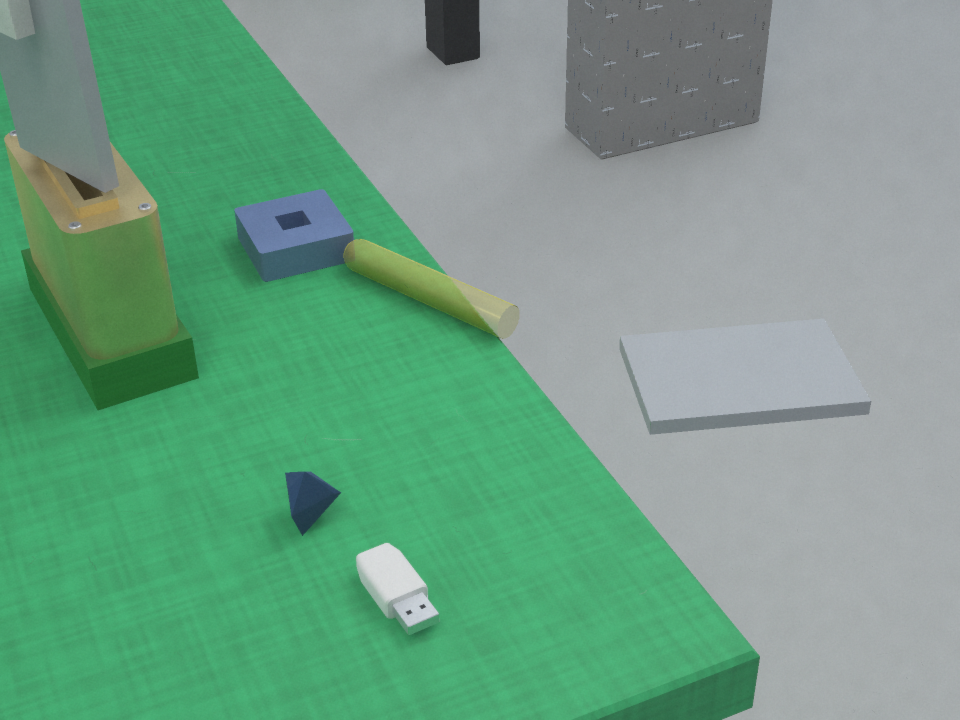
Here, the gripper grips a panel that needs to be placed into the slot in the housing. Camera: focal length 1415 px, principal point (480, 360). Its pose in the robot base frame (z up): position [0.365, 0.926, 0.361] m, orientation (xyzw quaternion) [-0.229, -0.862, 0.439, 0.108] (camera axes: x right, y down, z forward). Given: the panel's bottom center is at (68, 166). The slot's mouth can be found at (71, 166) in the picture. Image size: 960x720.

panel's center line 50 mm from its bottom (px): (41, 52)
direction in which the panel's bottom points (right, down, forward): [0.03, 0.80, 0.60]
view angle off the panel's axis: 63 deg

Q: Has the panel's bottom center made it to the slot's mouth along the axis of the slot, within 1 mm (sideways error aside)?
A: yes
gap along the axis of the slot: 0 mm
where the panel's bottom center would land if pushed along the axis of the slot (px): (68, 167)
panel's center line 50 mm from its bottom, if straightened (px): (44, 51)

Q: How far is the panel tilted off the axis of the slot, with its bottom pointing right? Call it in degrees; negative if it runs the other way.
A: 1

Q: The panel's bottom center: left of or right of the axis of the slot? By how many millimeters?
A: left, 1 mm

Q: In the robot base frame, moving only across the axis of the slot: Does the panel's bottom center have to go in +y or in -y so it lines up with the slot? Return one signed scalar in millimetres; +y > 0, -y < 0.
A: 0

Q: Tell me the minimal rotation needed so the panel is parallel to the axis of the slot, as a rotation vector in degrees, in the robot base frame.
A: [0, -1, 0]

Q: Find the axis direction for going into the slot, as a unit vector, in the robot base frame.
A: [0.00, 0.00, -1.00]

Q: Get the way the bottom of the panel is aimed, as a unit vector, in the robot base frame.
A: [-0.02, 0.00, -1.00]

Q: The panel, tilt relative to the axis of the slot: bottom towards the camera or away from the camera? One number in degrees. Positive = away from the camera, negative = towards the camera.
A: 0

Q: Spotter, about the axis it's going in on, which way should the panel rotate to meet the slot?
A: Clockwise

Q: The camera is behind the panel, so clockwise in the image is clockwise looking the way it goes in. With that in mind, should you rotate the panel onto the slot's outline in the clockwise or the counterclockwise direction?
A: Rotate it in the clockwise direction.
